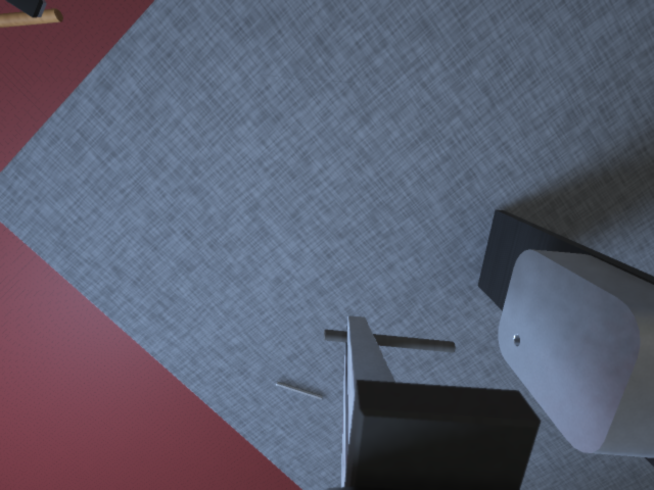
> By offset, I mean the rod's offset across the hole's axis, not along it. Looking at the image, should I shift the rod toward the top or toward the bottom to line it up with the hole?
Shift it toward the top of the image.

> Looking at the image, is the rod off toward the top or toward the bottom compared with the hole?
It's off toward the bottom of the image.

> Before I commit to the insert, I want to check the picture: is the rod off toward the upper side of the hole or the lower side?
It's off toward the lower side in the picture.

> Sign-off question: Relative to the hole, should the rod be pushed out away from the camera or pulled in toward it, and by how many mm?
Out away from the camera, 3.5 mm

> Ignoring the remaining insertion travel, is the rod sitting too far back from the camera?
No.
